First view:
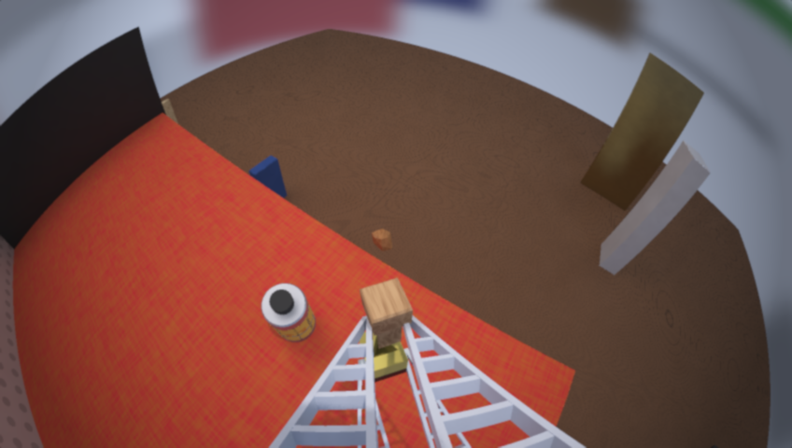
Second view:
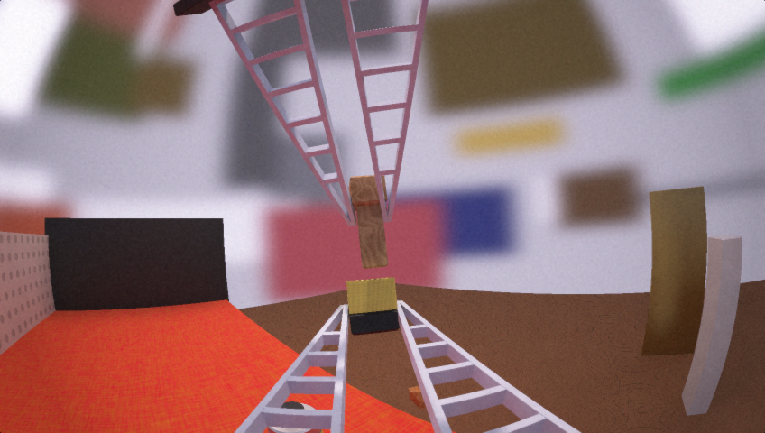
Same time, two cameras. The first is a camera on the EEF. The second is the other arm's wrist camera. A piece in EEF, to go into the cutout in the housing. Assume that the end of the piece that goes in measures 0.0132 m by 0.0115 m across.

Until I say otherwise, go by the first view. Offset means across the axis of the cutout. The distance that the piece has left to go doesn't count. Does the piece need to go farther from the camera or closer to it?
Closer to the camera, by 2 mm.
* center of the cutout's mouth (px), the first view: [382, 347]
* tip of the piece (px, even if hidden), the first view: [387, 339]
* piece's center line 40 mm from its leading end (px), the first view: [385, 306]
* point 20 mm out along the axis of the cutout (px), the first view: [381, 332]
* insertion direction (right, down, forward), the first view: [-0.01, 0.73, 0.68]
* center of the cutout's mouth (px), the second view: [368, 279]
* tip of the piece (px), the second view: [374, 267]
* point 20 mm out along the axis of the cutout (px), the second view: [364, 240]
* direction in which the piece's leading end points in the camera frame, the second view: [0.11, 0.98, -0.19]
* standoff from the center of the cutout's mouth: 0.006 m
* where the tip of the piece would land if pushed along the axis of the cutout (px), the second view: [375, 278]
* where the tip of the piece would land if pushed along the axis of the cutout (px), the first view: [387, 343]
